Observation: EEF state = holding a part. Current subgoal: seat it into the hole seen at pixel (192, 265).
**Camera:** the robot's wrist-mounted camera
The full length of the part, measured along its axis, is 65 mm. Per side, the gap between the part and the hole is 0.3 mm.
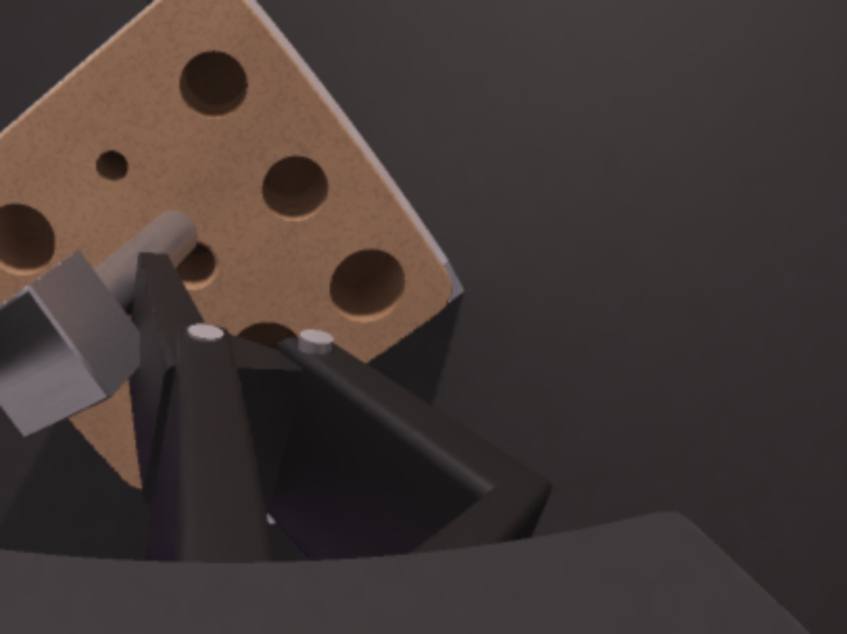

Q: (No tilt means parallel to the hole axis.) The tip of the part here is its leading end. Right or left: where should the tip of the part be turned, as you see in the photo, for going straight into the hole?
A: left

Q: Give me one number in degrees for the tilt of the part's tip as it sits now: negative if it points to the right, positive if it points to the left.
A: -15°

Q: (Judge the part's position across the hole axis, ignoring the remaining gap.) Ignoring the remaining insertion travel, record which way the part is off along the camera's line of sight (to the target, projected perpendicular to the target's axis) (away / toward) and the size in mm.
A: Toward, 11.6 mm

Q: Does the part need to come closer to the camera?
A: No.

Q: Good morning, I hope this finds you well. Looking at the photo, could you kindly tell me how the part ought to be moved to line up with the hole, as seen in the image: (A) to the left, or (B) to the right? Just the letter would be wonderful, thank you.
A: B

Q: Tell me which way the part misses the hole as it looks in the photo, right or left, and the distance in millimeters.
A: Left, 5.8 millimeters

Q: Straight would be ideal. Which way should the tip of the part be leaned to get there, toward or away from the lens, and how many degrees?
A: Away from the lens, 6°

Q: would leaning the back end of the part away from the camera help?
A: no

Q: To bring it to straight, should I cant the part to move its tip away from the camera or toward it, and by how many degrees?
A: Tip away from the camera, 6°
